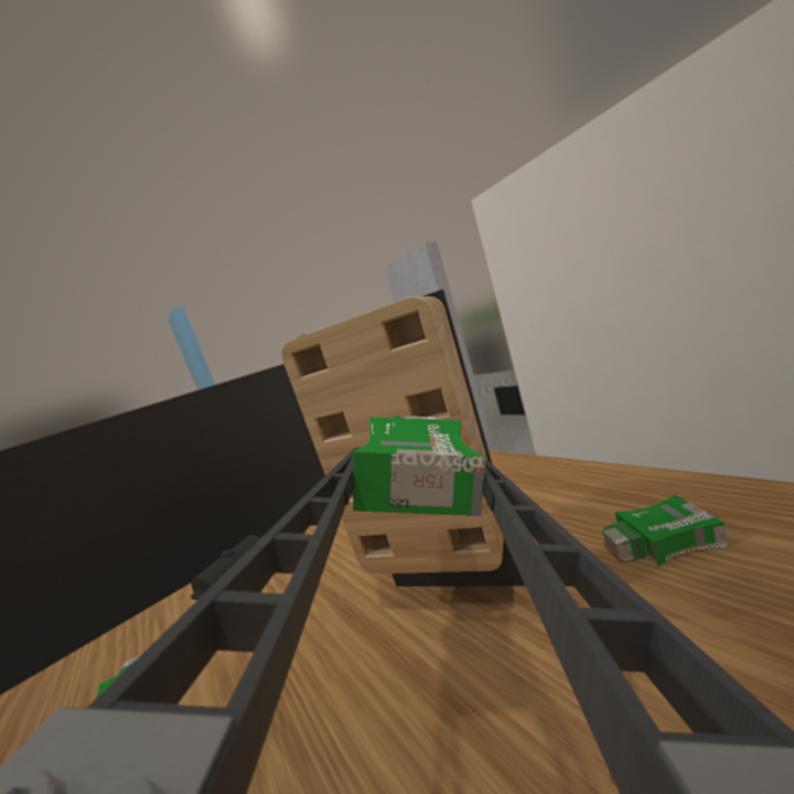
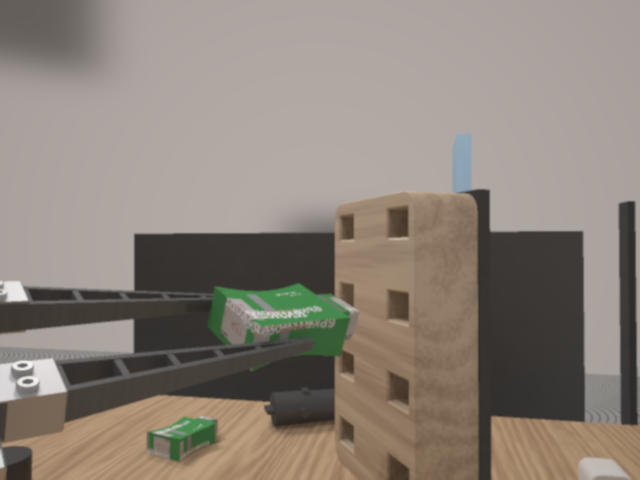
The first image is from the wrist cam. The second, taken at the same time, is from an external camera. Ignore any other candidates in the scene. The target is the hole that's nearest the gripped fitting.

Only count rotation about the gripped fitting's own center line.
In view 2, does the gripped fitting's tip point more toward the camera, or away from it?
away
